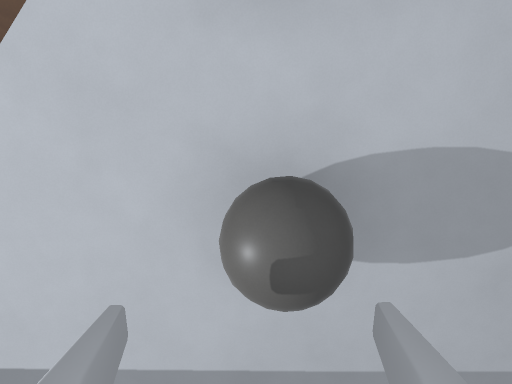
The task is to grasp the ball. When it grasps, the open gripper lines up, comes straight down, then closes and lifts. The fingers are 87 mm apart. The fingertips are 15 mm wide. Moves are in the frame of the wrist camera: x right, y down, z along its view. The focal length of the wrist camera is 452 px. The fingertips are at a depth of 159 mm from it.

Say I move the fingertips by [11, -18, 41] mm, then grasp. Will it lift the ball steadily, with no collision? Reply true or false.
true
